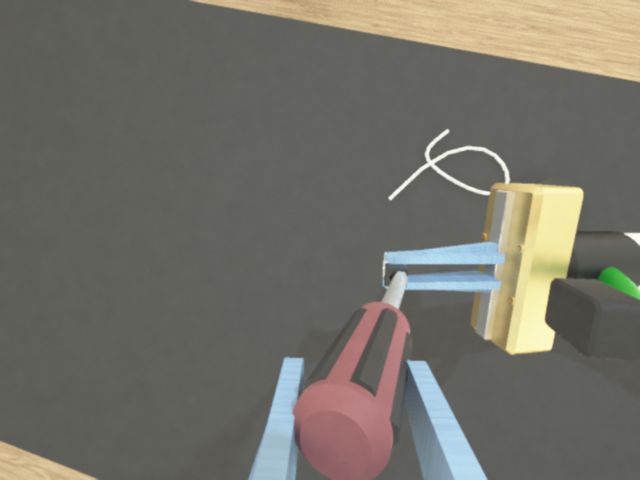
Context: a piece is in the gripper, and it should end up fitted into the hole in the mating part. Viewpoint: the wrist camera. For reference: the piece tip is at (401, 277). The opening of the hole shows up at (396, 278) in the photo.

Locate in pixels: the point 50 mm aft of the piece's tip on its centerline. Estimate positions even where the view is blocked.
(390, 304)
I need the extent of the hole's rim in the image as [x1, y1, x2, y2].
[389, 271, 402, 284]
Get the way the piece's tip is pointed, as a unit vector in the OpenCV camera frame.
[0.32, -0.11, 0.94]
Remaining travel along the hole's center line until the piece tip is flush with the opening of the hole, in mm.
9.1 mm
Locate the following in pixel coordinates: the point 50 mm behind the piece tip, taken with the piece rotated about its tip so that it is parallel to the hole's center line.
(409, 317)
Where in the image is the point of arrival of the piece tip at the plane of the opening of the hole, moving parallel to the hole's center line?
(400, 272)
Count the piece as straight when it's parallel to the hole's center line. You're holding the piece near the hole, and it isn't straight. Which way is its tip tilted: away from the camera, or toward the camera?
away
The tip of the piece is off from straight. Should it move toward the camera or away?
toward
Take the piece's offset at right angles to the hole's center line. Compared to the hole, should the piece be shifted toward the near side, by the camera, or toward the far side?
Toward the far side, 3.1 mm.
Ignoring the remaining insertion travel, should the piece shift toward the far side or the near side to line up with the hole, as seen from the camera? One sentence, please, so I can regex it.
It should shift toward the far side.
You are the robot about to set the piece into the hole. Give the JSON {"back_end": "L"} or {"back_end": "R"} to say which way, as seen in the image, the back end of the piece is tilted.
{"back_end": "L"}
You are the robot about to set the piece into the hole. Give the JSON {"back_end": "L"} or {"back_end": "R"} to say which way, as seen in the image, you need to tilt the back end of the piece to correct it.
{"back_end": "R"}
